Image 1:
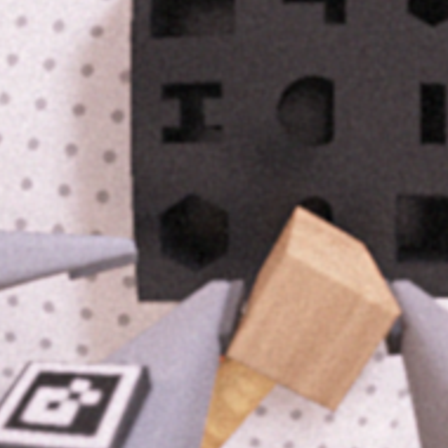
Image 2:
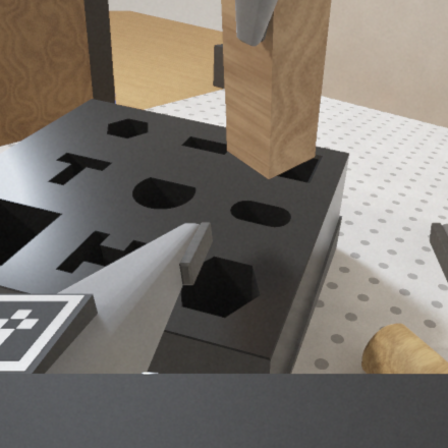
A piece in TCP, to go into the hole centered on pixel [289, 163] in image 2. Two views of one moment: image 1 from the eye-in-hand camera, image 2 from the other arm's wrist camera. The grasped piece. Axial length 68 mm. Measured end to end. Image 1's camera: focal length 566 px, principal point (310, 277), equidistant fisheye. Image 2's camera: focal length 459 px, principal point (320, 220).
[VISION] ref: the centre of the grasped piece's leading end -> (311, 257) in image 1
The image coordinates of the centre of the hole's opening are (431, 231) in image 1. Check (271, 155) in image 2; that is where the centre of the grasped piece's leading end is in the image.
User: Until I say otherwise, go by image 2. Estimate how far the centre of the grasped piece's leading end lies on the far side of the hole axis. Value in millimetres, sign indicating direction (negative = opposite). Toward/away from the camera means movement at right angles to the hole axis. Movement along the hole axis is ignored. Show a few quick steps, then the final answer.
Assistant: Image 2: leading end at (271, 155), hole at (289, 163)
Image 1: leading end at (311, 257), hole at (431, 231)
Let g be the gap along the axis, d the offset away from image 2's camera, and s the offset to the right in image 2
s ≈ -7.2 mm
In image 2 it looks 2.1 mm out along the axis: 0.86 g + 0.52 d + 0.01 s = 2.1
In image 1 it looks 21.3 mm across the axis (down is positive): -0.66 d + 0.75 s = 21.3
Solving: g = 27.0 mm, d = -40.5 mm
Final answer: -40.5

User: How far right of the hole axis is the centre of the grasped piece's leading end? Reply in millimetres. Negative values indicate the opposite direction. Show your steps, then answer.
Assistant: Leading end at (271, 155), hole at (289, 163)
Gap along the axis ≈ 27.0 mm
Pushed straight in, it lands at (268, 218)
Its miss has a component of 17.9 px left
Scale that way ≈ 2.49 px/mm
Offset = 17.9 / 2.49 = 7.2 mm
Final answer: -7.2

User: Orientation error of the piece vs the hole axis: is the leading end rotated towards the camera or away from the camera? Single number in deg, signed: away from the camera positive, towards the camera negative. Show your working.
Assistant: Leading end at (271, 155)
30 mm back along its center line: (274, 67)
If it were straight, that would be at (275, 65)
The difference has a component of 1.9 px towards the camera
At about 1.23 px/mm, that's 1.9 / 1.23 = 1.5 mm
Its rear end leans asin(1.5 / 30) = 3° that way, so its leading end points away from the camera
Final answer: 3

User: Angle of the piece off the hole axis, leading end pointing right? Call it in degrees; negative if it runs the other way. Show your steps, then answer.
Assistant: Leading end at (271, 155)
30 mm back along its center line: (274, 67)
If it were straight, that would be at (275, 65)
The difference has a component of 0.9 px left
At about 3.46 px/mm, that's 0.9 / 3.46 = 0.3 mm
Its rear end leans asin(0.3 / 30) = 1° that way, so its leading end points right
Final answer: 1

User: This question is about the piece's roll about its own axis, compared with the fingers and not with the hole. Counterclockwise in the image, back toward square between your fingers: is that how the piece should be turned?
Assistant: Yes

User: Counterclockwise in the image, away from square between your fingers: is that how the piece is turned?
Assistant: No

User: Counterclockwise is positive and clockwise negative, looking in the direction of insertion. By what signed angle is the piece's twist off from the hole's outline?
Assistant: -30°

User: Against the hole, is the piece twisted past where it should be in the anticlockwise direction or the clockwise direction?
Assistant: clockwise
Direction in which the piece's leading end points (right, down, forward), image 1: [0.00, -0.22, 0.98]
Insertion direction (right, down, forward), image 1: [-0.05, -0.21, 0.98]
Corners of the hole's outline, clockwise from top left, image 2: (274, 147), (319, 156), (307, 181), (258, 170)
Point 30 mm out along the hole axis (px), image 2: (294, 98)
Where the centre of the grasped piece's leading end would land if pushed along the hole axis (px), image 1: (307, 242)
